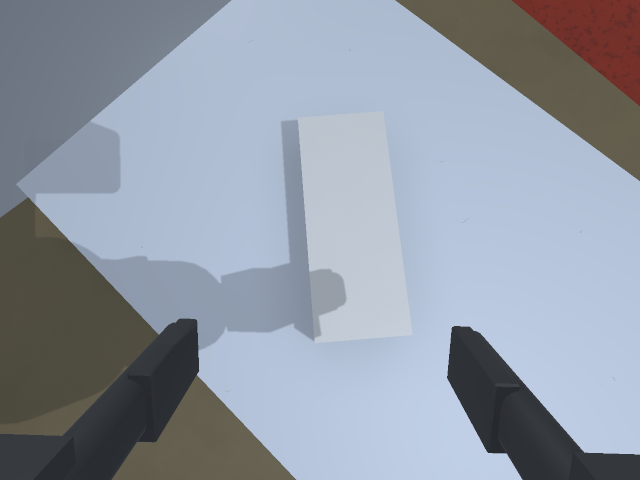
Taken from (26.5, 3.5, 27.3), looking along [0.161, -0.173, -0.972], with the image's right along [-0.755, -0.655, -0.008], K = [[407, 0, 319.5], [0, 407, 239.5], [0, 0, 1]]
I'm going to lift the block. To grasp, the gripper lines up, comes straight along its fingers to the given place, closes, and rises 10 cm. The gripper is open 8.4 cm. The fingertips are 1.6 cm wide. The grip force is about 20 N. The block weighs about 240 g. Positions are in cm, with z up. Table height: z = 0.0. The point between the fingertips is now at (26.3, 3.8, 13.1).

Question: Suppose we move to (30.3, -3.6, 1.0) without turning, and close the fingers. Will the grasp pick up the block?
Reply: Yes

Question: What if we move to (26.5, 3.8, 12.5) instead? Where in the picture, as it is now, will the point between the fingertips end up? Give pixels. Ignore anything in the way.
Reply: (319, 345)

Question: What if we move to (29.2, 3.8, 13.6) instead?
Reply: (257, 290)

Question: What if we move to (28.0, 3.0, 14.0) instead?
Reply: (299, 297)

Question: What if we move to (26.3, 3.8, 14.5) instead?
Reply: (323, 350)

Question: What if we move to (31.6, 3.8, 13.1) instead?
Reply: (211, 248)

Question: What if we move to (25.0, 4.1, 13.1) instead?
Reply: (345, 382)

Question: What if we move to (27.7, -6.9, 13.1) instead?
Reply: (476, 107)

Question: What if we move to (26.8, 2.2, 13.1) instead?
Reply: (340, 303)
